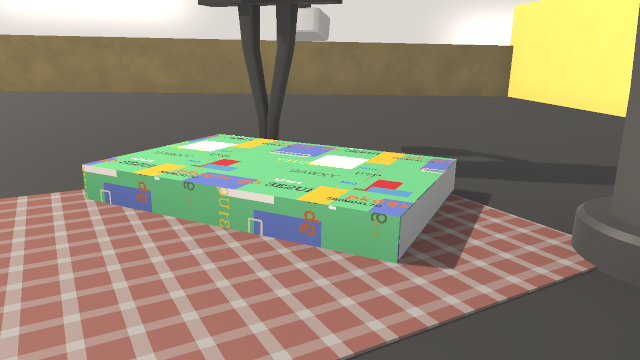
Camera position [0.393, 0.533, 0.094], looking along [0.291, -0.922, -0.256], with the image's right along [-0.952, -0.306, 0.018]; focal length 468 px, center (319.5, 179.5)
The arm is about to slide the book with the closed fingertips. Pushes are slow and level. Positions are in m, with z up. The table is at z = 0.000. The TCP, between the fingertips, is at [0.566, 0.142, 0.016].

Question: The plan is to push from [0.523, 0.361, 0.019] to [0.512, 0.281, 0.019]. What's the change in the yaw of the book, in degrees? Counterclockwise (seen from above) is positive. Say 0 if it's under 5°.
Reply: 0
